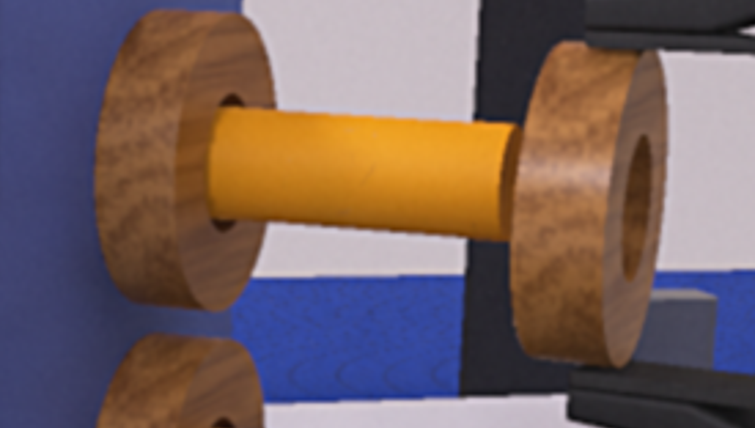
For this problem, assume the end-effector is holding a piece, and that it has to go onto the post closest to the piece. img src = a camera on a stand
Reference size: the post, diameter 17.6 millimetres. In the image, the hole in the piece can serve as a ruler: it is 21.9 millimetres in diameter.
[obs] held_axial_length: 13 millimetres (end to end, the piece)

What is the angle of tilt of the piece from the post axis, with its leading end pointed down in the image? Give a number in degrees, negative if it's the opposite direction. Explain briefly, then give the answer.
Leading end at (549, 200)
10 mm back along its center line: (616, 206)
If it were straight, that would be at (616, 205)
The difference has a component of 1.2 px down in the image
At about 6.84 px/mm, that's 1.2 / 6.84 = 0.2 mm
Its tail end leans asin(0.2 / 10) = 1° that way, so its leading end points up in the image
So: -1
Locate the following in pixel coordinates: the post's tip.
(512, 183)
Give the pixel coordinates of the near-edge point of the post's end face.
(499, 182)
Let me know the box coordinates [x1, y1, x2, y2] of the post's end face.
[498, 124, 526, 241]
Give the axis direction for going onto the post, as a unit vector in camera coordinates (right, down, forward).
[-0.92, -0.09, 0.37]
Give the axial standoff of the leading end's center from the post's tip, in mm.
6.0 mm
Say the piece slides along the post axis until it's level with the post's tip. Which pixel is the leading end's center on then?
(509, 197)
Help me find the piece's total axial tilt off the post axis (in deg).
1°
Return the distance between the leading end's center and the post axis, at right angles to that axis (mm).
2.5 mm
